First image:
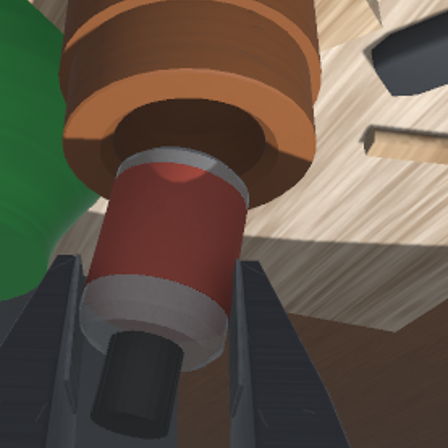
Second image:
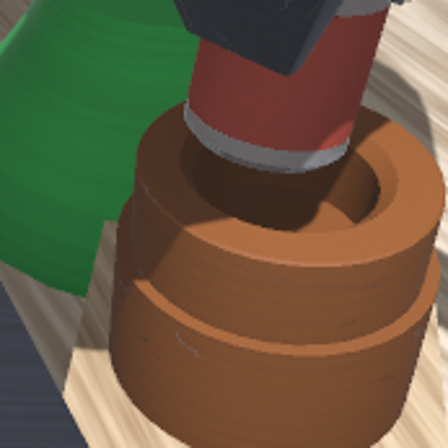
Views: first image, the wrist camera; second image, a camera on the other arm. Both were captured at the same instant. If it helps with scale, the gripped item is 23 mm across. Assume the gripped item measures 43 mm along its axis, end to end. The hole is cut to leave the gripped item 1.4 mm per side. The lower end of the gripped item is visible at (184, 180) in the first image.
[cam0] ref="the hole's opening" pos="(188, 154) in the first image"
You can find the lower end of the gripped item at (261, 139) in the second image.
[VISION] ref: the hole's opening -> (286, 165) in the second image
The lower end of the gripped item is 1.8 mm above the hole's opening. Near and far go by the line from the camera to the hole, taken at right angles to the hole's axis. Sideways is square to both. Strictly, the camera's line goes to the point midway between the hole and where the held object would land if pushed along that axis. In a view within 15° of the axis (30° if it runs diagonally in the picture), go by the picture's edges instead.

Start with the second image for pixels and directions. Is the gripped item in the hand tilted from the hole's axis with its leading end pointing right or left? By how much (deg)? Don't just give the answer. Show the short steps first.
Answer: Leading end at (261, 139)
10 mm back along its center line: (277, 78)
If it were straight, that would be at (270, 81)
The difference has a component of 6.4 px right
At about 7.43 px/mm, that's 6.4 / 7.43 = 0.9 mm
Its rear end leans asin(0.9 / 10) = 5° that way, so its leading end points left
Final answer: Left, 5°
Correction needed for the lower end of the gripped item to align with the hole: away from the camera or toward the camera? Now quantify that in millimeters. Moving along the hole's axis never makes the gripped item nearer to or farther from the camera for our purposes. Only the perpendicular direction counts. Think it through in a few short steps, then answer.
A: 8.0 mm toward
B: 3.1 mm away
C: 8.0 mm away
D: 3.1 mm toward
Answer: The second image: leading end at (261, 139), hole at (286, 165)
The first image: leading end at (184, 180), hole at (188, 154)
Let g be the gap along the axis, d the offset away from the second image's camera, and s the offset to the right in the second image
s ≈ -4.1 mm
In the second image it looks 3.2 mm out along the axis: 0.81 g + 0.59 d + 0.01 s = 3.2
In the first image it looks -0.7 mm across the axis (right is positive): -0.87 d - 0.49 s = -0.7
Solving: g = 1.7 mm, d = 3.1 mm
Final answer: D
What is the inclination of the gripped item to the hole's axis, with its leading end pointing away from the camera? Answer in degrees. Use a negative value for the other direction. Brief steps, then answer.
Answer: Leading end at (261, 139)
10 mm back along its center line: (277, 78)
If it were straight, that would be at (270, 81)
The difference has a component of 5.7 px away from the camera
At about 3.79 px/mm, that's 5.7 / 3.79 = 1.5 mm
Its rear end leans asin(1.5 / 10) = 9° that way, so its leading end points toward the camera
Final answer: -9
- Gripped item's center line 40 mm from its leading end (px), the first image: (133, 406)
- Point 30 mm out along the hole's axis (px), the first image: (186, 321)
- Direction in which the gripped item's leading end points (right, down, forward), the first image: [0.19, -0.82, 0.54]
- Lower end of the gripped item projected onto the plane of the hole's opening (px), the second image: (259, 149)
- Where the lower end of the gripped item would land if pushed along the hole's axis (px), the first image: (184, 171)
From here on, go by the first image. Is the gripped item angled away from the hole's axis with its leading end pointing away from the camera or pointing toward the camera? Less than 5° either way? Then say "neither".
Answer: neither
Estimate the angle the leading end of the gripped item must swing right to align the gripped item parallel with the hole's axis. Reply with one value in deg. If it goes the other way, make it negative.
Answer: -10
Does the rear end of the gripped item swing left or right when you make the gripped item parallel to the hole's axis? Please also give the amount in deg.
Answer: Right, 10°
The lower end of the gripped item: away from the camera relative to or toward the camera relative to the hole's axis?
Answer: Away
